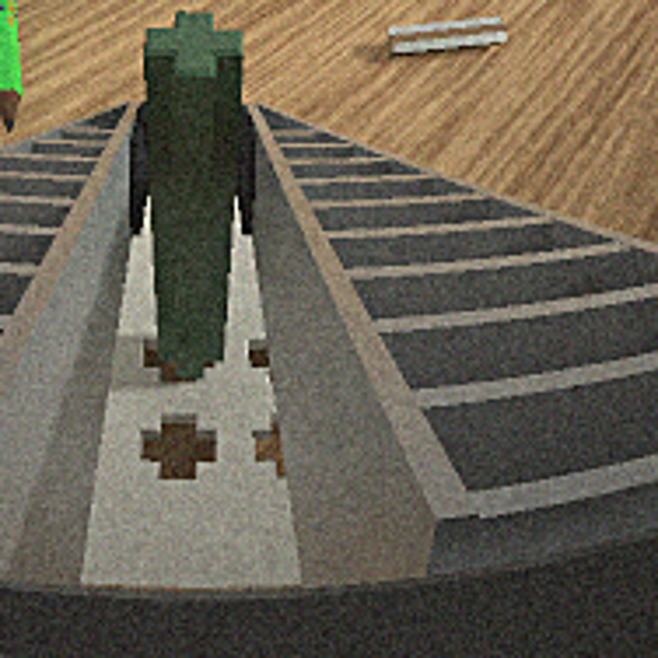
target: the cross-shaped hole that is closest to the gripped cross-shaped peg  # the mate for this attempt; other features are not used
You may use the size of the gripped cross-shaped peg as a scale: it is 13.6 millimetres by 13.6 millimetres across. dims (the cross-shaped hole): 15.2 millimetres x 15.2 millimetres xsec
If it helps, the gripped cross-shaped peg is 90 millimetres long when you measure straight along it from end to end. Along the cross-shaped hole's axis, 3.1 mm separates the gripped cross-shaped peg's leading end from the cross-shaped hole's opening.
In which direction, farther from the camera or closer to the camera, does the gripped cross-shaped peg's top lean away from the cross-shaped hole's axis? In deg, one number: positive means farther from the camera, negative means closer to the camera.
0

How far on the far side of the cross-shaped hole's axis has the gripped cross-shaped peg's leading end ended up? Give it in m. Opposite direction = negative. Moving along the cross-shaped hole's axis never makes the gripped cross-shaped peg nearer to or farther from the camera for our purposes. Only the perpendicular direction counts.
-0.0017

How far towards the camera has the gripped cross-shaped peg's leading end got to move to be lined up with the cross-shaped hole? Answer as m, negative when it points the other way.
-0.0017

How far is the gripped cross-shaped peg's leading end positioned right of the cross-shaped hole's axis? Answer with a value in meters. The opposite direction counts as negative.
0.0027

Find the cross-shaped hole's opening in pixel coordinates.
(178,352)

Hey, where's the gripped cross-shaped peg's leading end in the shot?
(191,353)

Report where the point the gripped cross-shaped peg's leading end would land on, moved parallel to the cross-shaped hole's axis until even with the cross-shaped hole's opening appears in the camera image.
(191,359)
